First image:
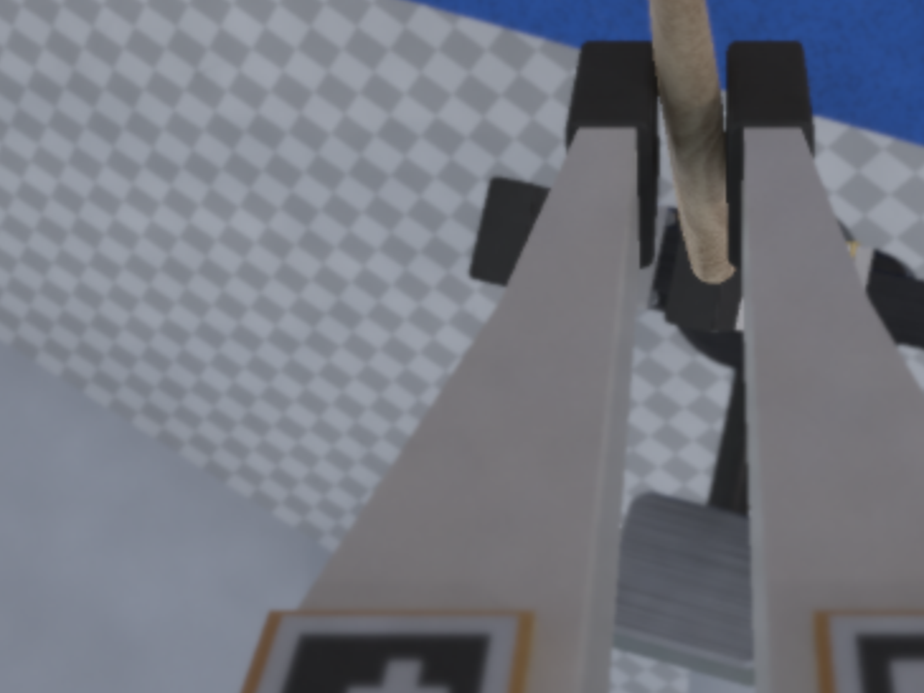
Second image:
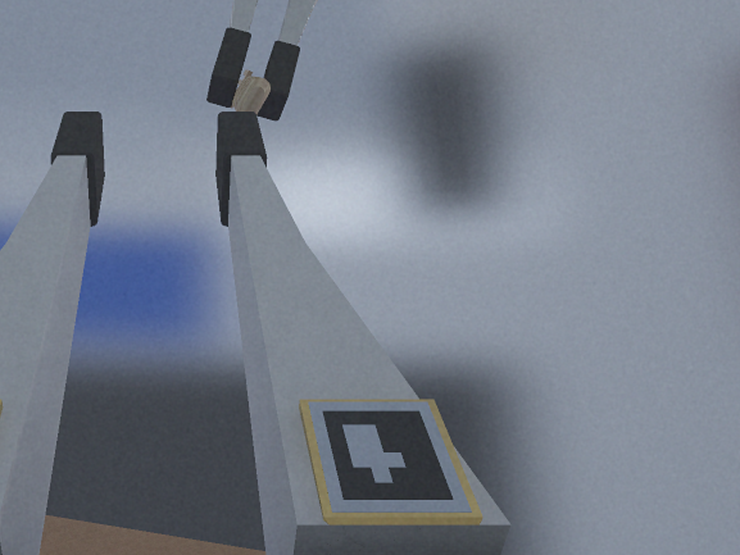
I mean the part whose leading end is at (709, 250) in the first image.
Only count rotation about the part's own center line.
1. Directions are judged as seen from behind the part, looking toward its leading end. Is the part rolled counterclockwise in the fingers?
Yes
